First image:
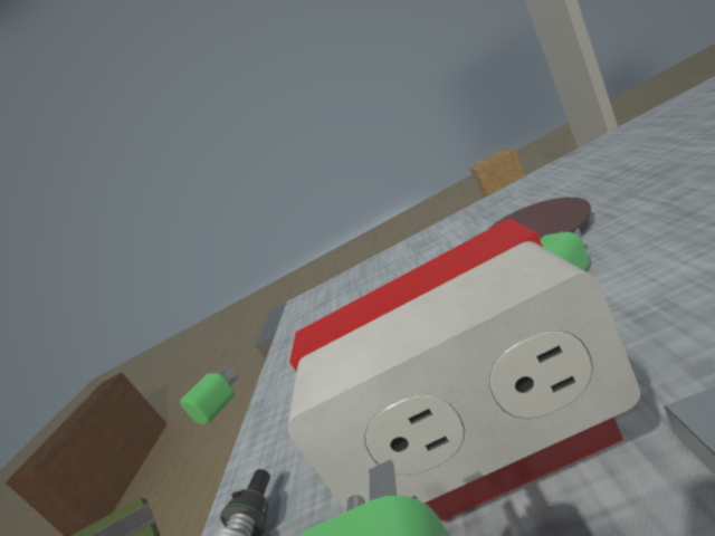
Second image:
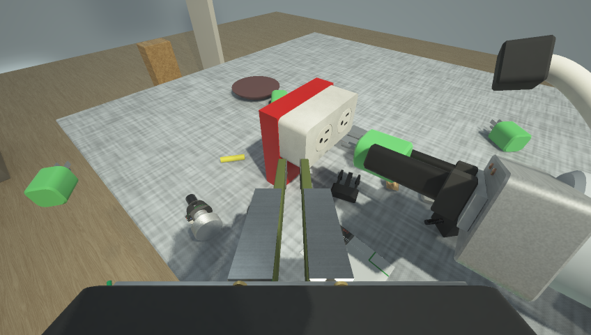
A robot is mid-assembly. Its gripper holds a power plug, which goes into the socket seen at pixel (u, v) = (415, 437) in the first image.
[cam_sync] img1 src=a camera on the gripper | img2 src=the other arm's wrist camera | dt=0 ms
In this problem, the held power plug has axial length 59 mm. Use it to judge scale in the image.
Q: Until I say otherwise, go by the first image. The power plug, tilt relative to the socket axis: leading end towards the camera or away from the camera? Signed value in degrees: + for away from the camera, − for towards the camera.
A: +3
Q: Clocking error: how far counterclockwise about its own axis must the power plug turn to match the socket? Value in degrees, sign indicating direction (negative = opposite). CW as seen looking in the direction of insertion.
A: -1
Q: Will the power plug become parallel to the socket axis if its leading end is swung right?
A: no
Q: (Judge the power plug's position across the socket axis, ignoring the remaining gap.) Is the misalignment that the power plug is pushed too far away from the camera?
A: No
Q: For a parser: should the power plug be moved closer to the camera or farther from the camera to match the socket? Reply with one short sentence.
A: It should be moved farther from the camera.
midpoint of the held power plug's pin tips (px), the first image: (376, 491)
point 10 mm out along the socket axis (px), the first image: (420, 459)
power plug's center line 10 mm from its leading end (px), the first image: (377, 526)
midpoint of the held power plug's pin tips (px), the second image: (345, 140)
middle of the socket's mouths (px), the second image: (324, 138)
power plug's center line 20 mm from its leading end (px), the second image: (363, 148)
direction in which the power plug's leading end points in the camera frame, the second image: [-0.76, -0.40, 0.51]
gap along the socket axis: 29.6 mm
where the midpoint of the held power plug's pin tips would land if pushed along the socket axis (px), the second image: (320, 130)
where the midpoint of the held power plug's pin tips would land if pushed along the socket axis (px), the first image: (368, 415)
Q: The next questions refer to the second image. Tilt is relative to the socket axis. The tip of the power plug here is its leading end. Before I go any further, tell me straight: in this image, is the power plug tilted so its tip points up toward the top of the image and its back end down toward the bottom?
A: No
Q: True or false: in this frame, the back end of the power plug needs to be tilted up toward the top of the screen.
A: False
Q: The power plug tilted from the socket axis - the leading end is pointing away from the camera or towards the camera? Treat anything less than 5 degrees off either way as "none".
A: none
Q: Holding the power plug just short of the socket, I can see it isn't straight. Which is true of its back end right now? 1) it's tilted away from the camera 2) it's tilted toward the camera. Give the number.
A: 2
